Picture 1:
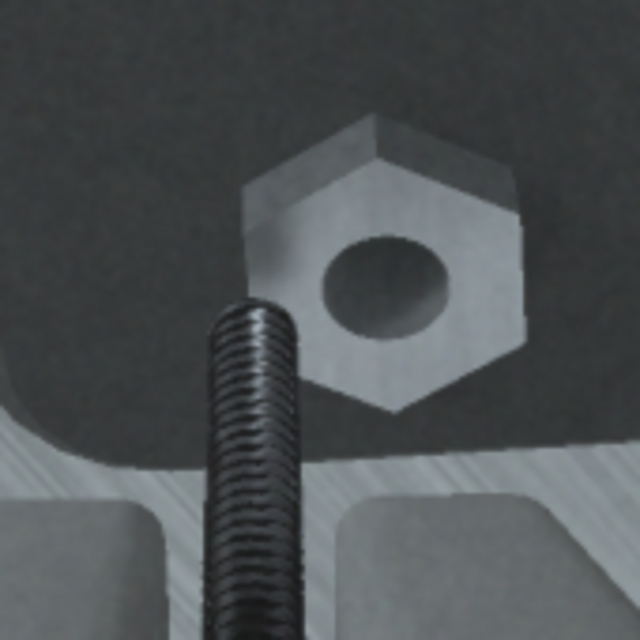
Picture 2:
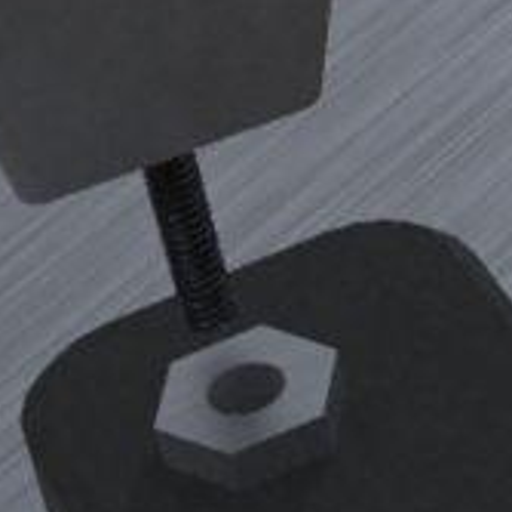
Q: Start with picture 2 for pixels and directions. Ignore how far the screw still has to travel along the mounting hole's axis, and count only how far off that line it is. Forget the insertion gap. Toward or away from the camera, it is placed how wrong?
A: Too far away from the camera

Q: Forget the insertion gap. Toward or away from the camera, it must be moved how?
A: Toward the camera

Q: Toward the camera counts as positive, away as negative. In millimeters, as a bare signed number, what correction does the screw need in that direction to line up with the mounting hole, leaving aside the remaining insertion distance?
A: 4

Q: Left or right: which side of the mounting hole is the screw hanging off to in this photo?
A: left
